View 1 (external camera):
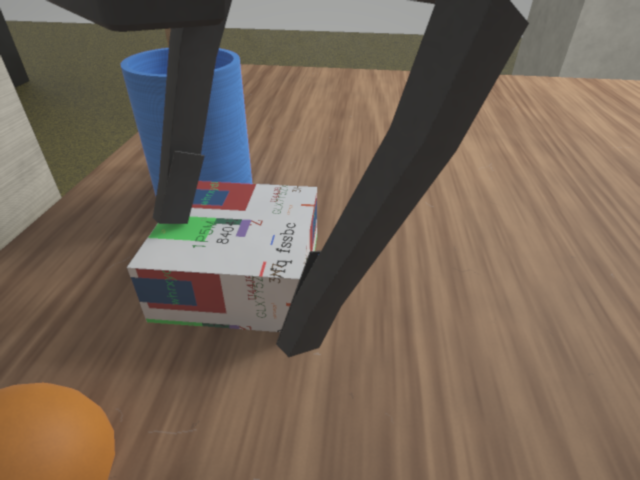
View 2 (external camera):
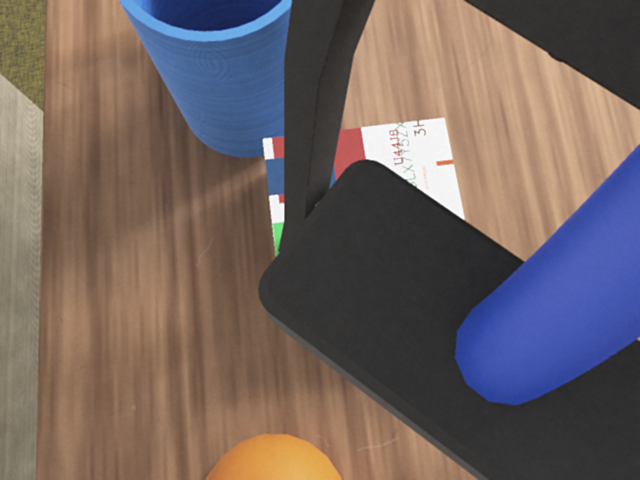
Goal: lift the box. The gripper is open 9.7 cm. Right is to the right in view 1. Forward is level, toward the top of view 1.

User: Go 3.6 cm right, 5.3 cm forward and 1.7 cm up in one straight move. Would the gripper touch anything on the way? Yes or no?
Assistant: No
